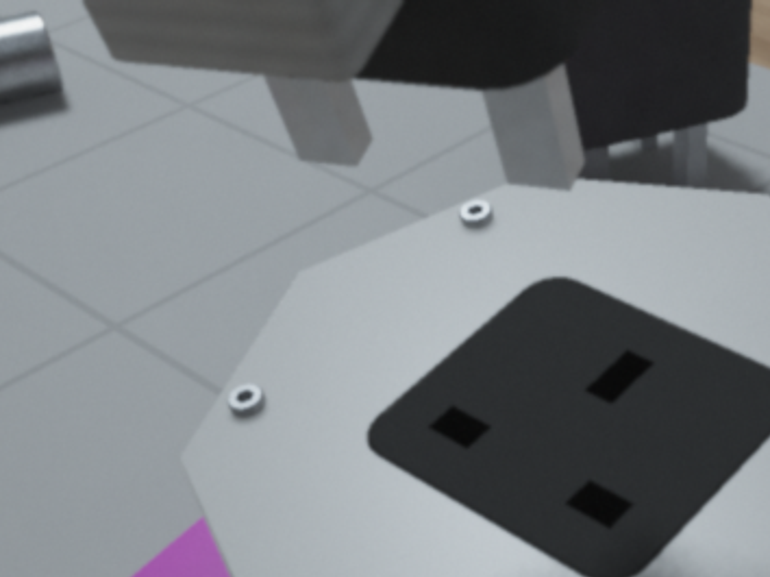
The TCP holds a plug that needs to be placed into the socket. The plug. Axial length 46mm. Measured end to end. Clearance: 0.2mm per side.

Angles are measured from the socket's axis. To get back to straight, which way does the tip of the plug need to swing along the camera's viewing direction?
Toward the camera
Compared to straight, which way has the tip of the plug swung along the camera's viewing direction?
Away from the camera
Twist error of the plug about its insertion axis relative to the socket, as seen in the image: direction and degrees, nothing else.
counterclockwise 20.7°
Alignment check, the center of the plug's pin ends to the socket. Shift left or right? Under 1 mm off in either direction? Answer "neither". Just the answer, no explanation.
right
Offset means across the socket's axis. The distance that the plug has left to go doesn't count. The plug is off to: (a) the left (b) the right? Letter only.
a
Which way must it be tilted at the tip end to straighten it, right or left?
left
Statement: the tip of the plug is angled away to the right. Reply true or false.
true
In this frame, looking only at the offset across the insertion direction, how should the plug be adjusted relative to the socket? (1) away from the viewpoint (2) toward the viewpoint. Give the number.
2
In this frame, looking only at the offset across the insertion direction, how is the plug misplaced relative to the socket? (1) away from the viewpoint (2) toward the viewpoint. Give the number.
1
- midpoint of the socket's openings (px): [579, 414]
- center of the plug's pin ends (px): [475, 99]
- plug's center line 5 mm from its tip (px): [463, 56]
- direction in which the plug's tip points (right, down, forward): [0.16, 0.56, 0.82]
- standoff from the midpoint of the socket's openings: 41.0 mm
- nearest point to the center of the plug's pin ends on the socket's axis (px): [519, 117]
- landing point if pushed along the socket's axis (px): [543, 394]
